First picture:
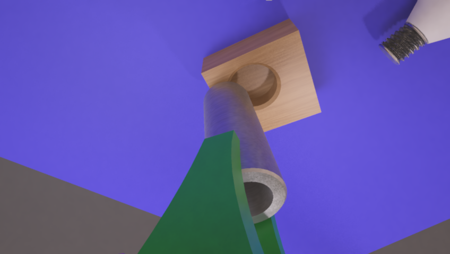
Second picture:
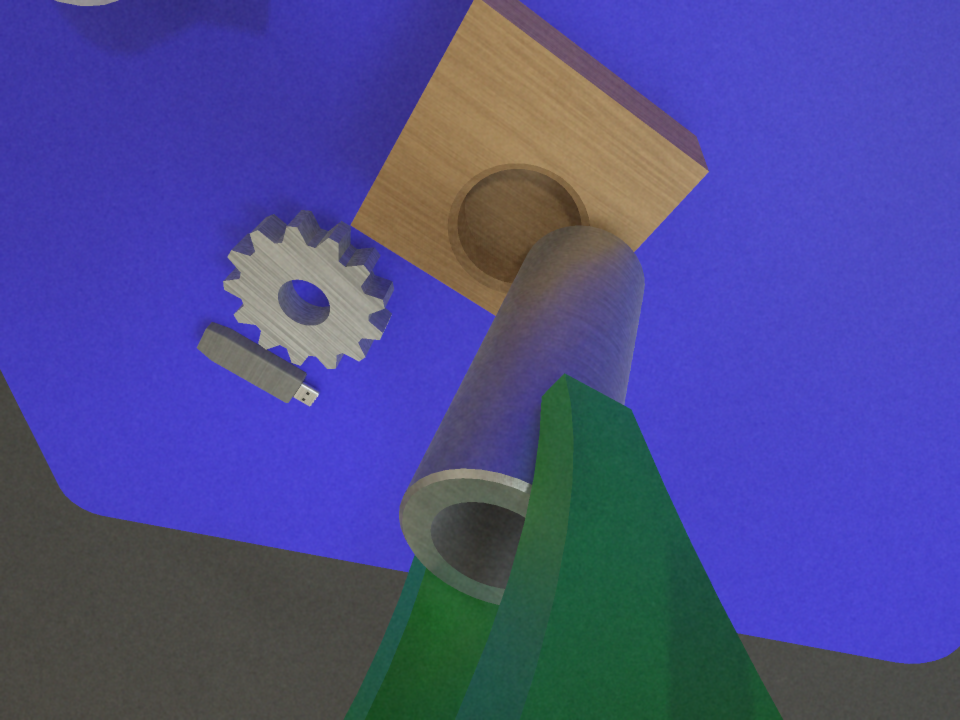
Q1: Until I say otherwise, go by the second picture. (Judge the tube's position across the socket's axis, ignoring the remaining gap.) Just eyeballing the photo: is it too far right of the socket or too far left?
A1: It's too far right.

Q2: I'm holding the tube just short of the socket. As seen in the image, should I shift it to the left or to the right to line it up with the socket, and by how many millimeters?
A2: To the left, 16.4 mm

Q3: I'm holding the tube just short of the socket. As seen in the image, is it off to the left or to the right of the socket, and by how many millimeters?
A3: To the right, 16.4 mm

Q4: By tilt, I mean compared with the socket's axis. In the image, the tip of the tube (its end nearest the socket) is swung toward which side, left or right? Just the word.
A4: right

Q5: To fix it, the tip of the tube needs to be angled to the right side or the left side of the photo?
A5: It needs to be angled to the left side.

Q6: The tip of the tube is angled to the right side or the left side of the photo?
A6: It is angled to the right side.

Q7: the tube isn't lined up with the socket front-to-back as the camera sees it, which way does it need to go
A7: forward, toward the camera

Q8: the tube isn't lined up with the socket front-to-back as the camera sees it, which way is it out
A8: back, away from the camera
